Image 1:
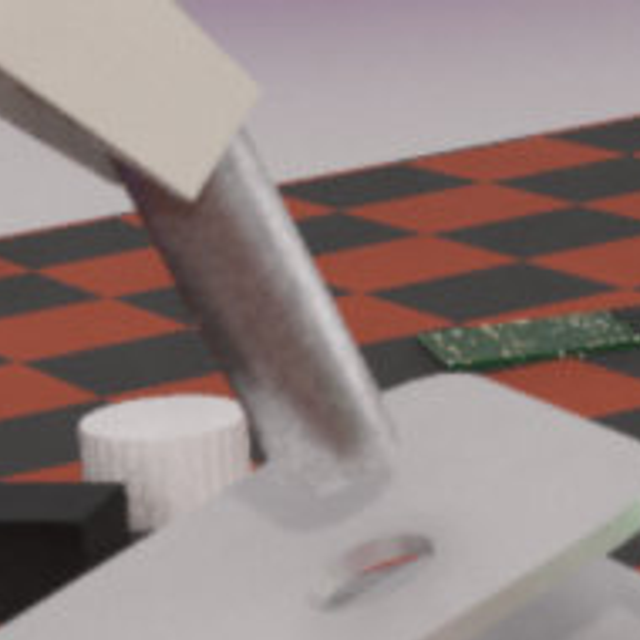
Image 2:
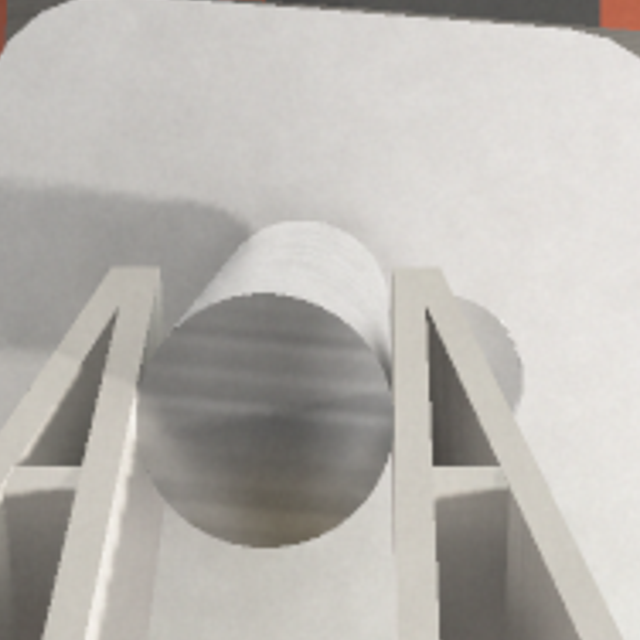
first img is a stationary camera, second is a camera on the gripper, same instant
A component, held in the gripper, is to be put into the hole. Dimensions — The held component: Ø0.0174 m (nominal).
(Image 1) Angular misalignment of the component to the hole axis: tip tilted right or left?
Right

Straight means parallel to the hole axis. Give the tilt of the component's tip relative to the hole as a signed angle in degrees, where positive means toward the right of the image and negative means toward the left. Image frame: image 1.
+2°

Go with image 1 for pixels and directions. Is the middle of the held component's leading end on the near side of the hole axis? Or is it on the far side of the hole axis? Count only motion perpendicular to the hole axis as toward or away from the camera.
Far side

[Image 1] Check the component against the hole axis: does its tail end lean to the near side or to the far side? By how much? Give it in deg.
0 degrees
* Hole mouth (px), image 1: [369, 571]
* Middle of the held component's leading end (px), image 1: [341, 461]
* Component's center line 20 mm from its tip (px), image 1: [278, 338]
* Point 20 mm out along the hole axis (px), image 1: [311, 446]
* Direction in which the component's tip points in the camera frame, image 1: [0.49, 0.77, 0.40]
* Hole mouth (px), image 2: [437, 380]
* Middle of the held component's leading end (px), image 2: [302, 306]
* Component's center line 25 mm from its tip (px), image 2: [292, 337]
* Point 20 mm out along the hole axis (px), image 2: [447, 402]
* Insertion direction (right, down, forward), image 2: [-0.02, -0.11, 0.99]
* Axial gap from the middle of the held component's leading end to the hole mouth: 9.4 mm
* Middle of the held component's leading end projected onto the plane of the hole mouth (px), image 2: [303, 300]
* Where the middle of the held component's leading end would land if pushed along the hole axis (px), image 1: [368, 518]

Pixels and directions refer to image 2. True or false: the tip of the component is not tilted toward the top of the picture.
False

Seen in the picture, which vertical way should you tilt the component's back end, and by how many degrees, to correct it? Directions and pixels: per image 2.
Up, 2°

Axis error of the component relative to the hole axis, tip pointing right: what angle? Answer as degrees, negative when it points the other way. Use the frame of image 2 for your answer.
1

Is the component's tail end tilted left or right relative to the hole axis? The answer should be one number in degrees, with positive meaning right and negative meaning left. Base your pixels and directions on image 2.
-1

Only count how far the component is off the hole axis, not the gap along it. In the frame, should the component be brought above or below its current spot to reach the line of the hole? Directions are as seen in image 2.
Below

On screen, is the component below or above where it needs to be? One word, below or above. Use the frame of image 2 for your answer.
above
